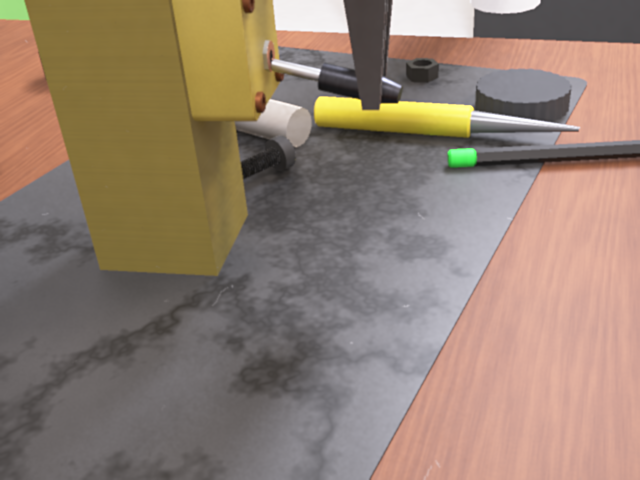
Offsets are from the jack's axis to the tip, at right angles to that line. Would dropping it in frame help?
No
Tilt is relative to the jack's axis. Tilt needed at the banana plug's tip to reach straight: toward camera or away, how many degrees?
Toward, 6°
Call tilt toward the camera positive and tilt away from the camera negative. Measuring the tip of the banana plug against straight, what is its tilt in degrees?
-6°
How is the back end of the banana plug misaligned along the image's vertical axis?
Tilted down
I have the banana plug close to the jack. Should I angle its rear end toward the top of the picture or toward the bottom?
Top
